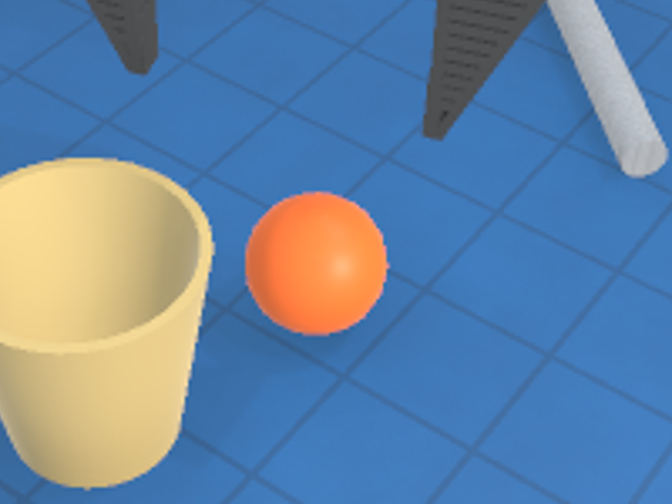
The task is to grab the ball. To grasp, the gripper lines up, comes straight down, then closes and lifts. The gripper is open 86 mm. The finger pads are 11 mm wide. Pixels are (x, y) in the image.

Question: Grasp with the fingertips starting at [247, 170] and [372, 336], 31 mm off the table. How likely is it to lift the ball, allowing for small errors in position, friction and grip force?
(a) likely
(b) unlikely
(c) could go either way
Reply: c
